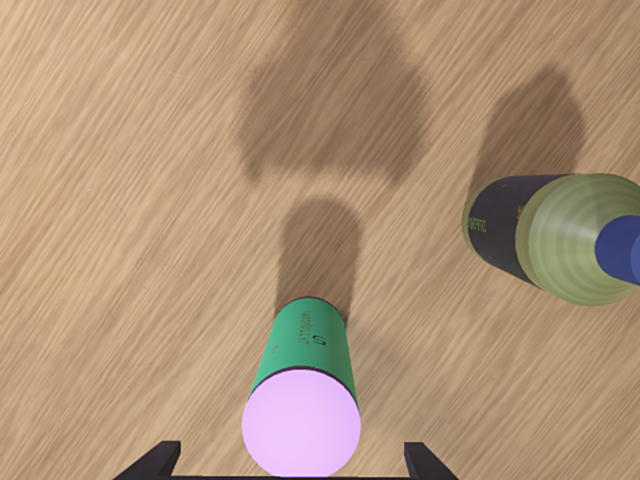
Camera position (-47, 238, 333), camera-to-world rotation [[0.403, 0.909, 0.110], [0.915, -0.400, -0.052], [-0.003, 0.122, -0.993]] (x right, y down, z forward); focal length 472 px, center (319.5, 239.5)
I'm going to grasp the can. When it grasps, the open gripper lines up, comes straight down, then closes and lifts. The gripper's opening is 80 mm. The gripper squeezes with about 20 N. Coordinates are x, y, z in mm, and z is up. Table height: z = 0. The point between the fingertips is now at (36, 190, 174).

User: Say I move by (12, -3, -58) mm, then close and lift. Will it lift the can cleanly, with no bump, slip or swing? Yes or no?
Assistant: Yes

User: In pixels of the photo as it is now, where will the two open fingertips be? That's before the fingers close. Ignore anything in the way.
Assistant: (222, 403) and (387, 404)

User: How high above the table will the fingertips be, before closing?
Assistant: 117 mm
